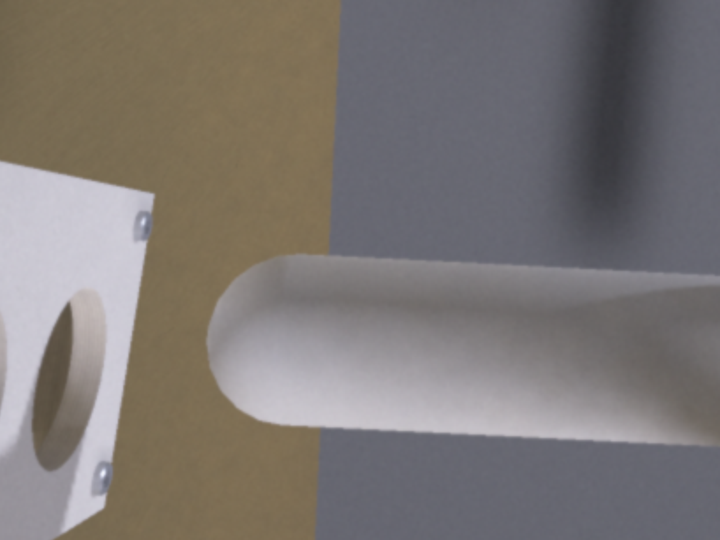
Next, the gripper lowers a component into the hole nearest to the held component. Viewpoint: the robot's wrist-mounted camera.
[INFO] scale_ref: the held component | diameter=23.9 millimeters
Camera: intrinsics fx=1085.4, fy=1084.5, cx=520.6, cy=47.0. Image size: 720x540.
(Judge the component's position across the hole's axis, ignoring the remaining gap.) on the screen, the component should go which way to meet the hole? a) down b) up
a
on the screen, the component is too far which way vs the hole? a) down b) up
b
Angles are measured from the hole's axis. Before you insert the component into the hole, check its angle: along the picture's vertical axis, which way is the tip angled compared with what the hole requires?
Down
